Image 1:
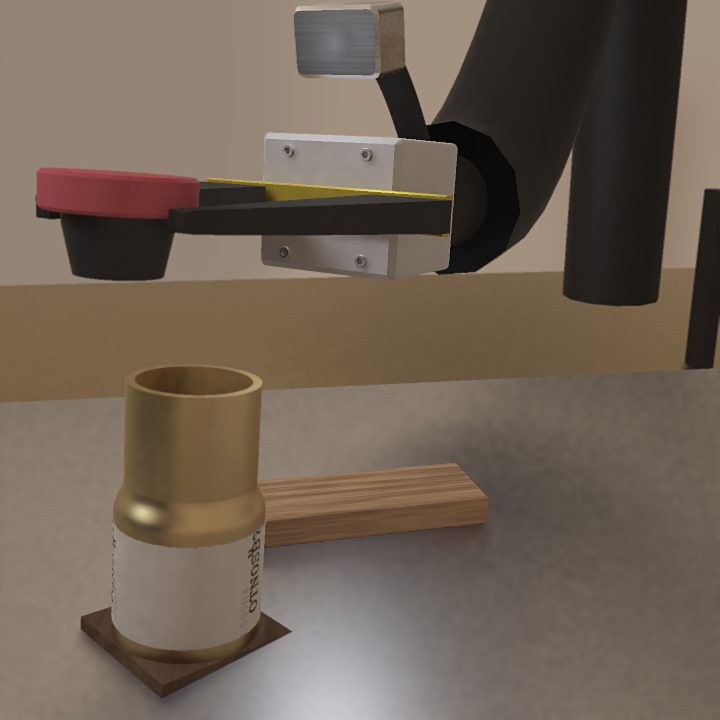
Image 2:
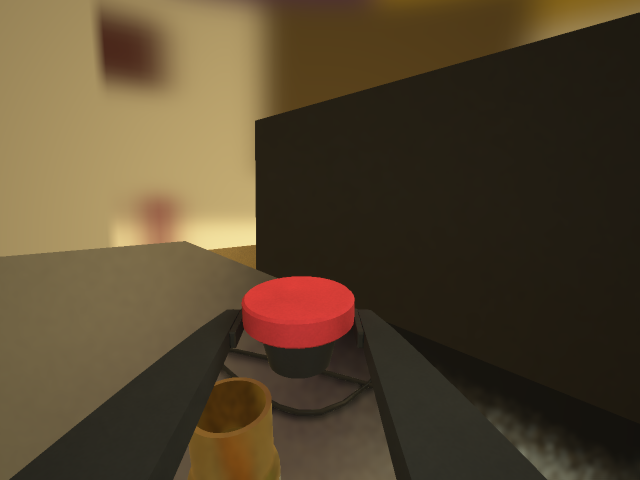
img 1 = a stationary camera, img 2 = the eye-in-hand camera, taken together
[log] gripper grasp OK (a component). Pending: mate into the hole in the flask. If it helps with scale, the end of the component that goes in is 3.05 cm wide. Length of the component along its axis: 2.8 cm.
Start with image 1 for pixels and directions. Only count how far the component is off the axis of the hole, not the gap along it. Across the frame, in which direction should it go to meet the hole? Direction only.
right
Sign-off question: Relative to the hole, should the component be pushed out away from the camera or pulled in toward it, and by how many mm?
In toward the camera, 22.8 mm
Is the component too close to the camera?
No.
